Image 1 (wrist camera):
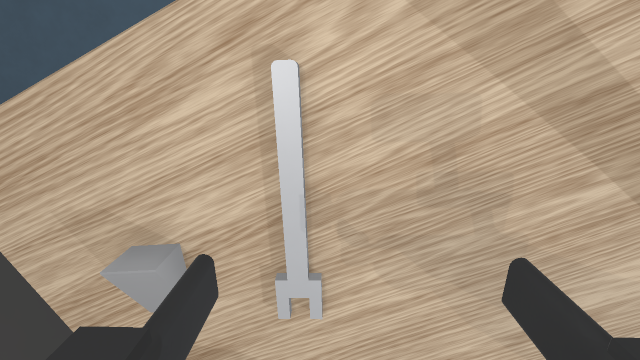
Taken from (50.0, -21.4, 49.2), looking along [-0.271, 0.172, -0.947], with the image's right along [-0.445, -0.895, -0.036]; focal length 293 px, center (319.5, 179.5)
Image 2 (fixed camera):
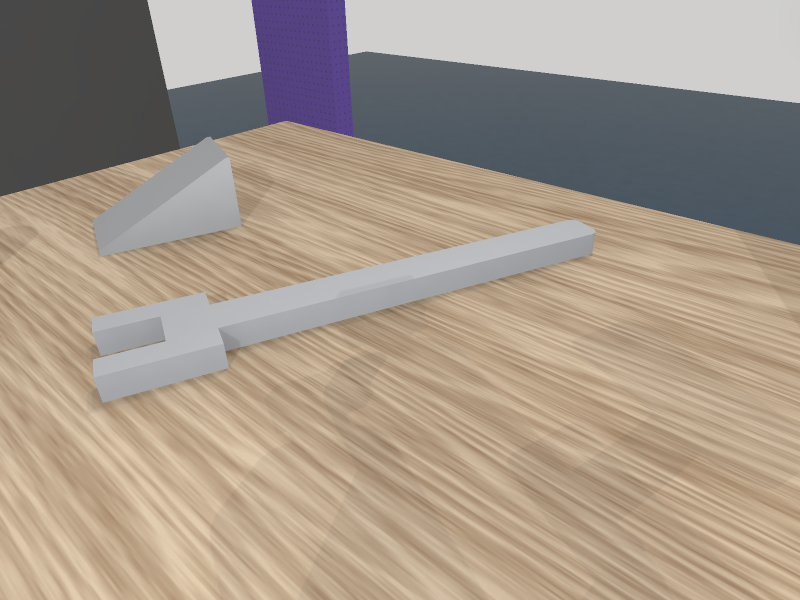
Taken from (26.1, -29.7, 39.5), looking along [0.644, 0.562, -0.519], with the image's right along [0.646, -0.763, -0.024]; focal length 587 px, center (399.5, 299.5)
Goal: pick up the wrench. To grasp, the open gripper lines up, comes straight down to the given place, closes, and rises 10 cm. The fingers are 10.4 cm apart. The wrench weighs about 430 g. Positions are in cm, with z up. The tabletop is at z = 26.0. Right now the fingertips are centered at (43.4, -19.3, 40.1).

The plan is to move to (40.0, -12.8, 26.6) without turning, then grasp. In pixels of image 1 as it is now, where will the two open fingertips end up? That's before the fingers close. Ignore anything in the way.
(233, 234) and (352, 235)

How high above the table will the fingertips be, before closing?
0.6 cm

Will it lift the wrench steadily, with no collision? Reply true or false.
true

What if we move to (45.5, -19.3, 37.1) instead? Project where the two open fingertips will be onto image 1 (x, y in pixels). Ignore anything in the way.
(217, 198) and (451, 199)

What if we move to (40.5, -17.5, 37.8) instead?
(235, 305) and (454, 309)
